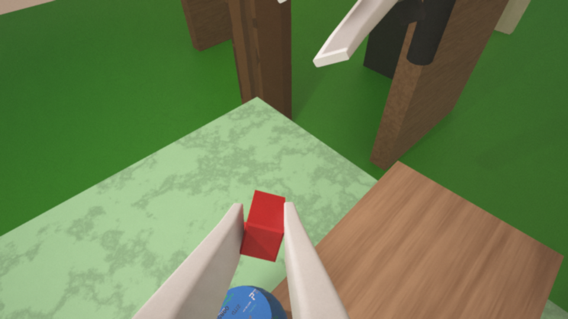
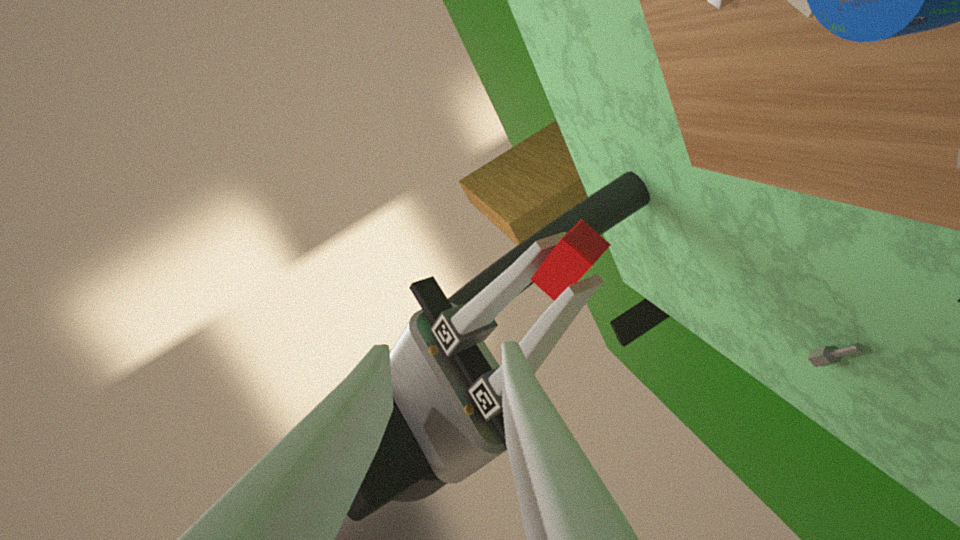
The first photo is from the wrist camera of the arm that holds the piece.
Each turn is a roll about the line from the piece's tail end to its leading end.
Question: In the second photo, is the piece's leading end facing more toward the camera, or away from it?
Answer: toward

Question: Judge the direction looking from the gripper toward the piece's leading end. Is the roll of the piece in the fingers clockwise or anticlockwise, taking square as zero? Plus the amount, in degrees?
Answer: clockwise, 17 deg
